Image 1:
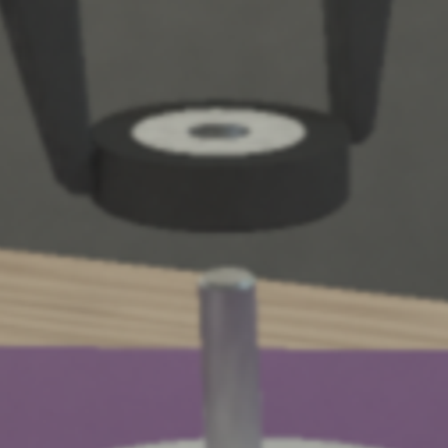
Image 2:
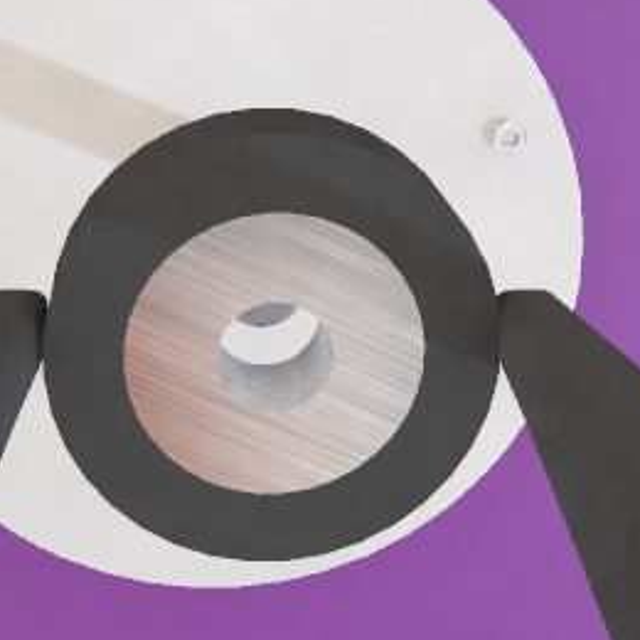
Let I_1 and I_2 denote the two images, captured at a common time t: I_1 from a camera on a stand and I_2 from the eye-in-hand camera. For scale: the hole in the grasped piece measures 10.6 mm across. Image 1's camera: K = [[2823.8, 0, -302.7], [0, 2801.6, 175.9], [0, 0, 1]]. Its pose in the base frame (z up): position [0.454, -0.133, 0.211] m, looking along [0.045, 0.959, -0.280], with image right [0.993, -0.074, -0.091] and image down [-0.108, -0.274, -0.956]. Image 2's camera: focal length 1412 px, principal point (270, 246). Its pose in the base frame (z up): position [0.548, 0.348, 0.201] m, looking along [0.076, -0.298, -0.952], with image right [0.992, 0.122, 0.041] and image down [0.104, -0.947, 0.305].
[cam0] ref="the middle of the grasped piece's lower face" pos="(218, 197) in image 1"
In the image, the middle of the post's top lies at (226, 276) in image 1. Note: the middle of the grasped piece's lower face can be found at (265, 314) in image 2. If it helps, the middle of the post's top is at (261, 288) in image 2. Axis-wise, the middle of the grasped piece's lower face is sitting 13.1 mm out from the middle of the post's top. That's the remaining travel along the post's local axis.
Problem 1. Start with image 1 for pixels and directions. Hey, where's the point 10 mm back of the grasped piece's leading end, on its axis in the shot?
(218, 138)
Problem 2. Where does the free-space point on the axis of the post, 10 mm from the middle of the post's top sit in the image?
(224, 218)
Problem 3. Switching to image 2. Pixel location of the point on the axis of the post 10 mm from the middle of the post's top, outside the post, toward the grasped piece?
(265, 322)
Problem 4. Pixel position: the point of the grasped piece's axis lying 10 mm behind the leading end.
(274, 353)
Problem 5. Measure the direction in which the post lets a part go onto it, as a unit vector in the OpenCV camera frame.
[-0.04, -0.30, 0.95]
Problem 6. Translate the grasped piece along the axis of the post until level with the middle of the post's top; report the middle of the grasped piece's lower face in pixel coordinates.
(260, 271)
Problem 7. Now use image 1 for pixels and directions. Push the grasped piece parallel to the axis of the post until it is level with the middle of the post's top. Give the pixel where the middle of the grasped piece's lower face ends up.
(221, 272)
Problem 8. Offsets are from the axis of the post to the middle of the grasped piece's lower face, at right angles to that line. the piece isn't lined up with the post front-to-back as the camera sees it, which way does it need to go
forward, toward the camera
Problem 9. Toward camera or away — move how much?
1.8 mm toward the camera.
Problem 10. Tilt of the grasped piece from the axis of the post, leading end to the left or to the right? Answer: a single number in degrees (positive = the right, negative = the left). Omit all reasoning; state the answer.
-2
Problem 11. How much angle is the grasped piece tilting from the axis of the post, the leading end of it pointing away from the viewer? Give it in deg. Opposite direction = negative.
-1
